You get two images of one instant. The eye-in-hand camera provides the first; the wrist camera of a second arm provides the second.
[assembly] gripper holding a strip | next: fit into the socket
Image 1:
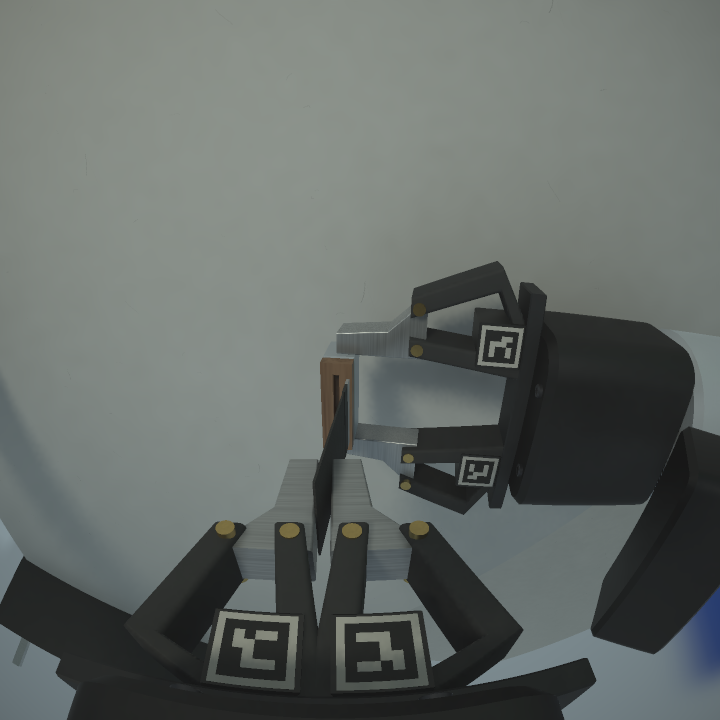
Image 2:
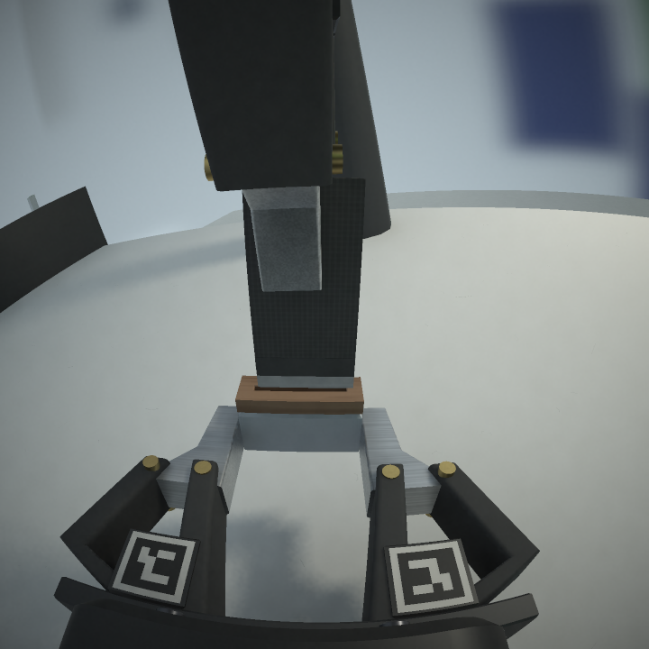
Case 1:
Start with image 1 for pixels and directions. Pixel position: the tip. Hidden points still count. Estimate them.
[348, 411]

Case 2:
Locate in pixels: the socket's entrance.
[336, 408]

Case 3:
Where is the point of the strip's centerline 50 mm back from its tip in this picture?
[321, 506]

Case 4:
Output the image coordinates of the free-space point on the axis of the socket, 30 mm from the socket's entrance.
[320, 455]

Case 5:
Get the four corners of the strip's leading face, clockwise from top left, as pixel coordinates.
[346, 379], [349, 379], [349, 441], [346, 441]

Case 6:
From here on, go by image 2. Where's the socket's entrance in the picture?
[299, 388]

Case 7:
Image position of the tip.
[305, 386]

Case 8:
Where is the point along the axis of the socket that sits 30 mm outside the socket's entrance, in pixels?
[297, 297]

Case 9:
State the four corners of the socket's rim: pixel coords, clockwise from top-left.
[254, 385], [346, 386], [346, 391], [253, 389]

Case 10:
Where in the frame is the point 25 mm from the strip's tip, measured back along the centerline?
[304, 306]

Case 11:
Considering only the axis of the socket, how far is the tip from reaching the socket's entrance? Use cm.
0.49 cm

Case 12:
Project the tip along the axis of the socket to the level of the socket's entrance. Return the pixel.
[305, 399]

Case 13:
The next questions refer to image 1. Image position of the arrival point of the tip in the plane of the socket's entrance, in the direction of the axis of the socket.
[349, 405]

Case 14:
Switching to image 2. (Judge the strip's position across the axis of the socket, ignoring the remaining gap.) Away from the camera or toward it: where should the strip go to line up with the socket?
Away from it

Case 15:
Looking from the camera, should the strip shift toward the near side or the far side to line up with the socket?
Far side

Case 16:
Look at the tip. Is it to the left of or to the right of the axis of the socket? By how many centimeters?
right, 0.16 cm

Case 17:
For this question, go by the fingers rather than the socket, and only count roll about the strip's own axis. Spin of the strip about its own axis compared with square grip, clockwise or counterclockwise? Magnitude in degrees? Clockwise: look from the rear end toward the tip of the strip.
0 degrees

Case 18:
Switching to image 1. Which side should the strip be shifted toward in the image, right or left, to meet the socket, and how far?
Left, 4.3 mm

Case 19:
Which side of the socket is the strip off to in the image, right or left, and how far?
Right, 4.3 mm
